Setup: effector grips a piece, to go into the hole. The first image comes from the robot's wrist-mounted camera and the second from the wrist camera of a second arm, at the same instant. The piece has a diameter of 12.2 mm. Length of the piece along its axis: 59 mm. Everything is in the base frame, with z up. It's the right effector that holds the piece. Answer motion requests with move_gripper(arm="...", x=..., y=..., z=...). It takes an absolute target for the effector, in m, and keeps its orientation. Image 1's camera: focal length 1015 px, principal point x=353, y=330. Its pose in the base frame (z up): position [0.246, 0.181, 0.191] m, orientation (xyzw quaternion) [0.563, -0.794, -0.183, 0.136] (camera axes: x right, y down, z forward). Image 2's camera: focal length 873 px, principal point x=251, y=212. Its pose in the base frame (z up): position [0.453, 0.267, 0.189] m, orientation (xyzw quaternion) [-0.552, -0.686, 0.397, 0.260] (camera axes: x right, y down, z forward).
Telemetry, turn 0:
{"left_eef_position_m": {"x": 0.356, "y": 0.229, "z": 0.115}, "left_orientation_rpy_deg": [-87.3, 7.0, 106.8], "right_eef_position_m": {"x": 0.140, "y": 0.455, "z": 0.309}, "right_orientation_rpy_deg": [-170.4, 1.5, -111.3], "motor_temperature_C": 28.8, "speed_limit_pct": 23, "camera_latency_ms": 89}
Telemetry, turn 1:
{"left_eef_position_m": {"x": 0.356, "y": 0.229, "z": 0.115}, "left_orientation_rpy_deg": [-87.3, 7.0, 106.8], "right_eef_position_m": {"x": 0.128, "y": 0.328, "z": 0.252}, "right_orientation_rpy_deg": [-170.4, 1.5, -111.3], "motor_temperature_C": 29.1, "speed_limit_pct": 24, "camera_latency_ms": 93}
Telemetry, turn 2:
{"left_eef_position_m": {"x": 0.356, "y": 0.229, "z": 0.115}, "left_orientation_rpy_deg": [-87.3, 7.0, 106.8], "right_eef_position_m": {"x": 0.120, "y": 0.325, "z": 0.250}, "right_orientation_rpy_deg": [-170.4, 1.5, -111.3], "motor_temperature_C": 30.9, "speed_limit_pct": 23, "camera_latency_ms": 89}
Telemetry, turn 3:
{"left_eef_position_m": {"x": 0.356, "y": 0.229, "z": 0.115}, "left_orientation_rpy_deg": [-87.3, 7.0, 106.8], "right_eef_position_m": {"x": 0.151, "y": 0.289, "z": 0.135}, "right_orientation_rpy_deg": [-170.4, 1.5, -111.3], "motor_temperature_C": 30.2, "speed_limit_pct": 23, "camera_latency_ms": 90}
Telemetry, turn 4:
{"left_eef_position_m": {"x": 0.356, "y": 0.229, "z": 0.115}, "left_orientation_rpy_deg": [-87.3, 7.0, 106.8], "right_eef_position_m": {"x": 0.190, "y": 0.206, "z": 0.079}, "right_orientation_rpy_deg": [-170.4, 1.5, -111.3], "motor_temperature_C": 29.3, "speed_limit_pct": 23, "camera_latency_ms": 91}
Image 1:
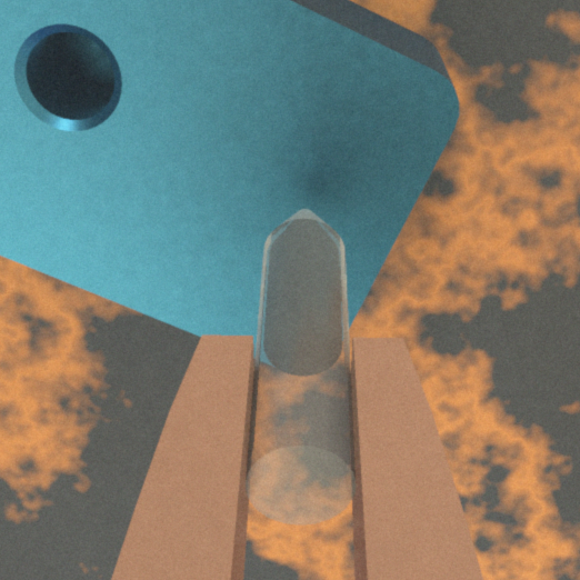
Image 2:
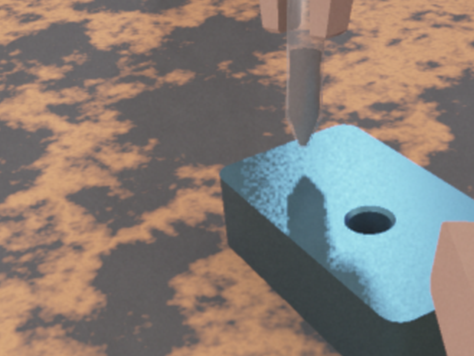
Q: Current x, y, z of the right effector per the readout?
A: {"x": 0.190, "y": 0.206, "z": 0.079}
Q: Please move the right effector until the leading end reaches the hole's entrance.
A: move_gripper(arm="right", x=0.221, y=0.234, z=0.072)
